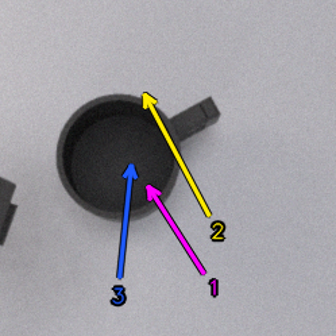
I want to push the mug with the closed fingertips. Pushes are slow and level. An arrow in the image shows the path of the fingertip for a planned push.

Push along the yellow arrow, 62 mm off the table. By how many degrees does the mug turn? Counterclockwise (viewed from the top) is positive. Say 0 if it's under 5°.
47
